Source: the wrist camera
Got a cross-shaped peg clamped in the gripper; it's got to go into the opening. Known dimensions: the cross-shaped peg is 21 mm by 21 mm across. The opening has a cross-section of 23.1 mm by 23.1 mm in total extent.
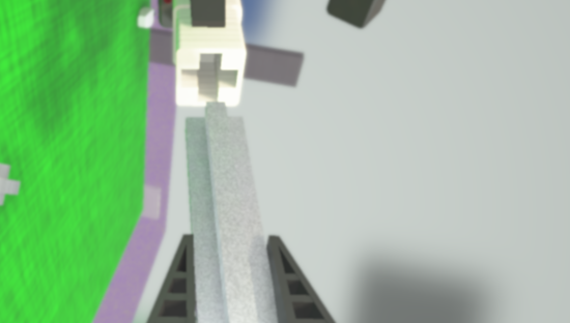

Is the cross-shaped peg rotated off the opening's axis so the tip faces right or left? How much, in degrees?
left, 1°
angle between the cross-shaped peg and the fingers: 13°
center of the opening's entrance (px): (209, 78)
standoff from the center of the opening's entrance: 25 mm
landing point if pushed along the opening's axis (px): (210, 83)
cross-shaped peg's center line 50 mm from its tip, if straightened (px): (222, 233)

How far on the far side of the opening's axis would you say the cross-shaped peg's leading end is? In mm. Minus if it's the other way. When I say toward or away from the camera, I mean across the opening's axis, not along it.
+2

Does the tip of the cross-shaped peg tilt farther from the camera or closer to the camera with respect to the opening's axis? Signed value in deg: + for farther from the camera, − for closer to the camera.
-2

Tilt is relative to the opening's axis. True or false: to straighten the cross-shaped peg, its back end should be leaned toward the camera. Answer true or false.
true

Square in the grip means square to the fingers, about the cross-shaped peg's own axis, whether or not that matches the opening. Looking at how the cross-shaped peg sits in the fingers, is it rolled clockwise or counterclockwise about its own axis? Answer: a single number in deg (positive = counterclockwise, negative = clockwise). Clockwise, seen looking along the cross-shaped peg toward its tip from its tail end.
0
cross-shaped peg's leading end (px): (213, 124)
